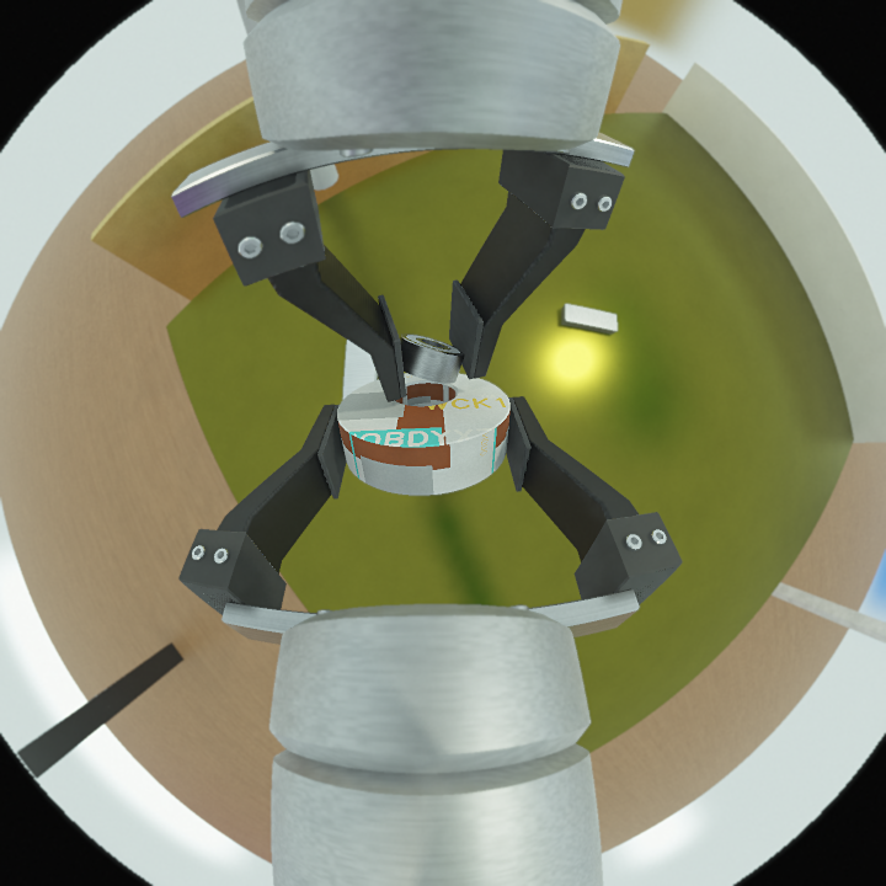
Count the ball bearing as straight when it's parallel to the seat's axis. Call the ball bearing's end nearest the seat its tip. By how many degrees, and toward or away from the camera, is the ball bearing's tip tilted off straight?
4.3 degrees, toward the camera.
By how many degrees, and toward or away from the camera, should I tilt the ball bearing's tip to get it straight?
4.3 degrees, away from the camera.
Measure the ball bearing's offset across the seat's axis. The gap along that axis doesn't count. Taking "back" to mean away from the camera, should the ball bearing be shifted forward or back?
back
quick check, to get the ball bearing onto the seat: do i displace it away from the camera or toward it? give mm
away from the camera, 6 mm
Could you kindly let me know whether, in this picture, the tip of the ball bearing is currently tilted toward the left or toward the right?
The tip is tilted toward the left.
